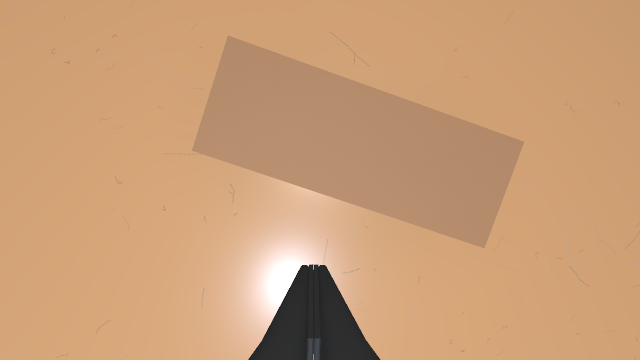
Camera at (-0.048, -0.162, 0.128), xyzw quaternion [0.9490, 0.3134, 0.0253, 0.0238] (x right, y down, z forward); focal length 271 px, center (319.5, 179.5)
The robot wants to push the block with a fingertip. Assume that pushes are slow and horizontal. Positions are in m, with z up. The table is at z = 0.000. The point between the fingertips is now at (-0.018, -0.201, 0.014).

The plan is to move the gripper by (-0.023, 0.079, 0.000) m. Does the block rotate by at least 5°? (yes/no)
yes

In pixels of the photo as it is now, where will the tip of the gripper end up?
(383, 95)

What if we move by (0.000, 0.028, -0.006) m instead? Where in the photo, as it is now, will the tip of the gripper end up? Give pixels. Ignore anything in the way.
(350, 223)

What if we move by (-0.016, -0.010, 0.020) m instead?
(259, 299)

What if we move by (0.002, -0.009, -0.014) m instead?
(305, 283)

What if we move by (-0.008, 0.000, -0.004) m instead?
(298, 264)
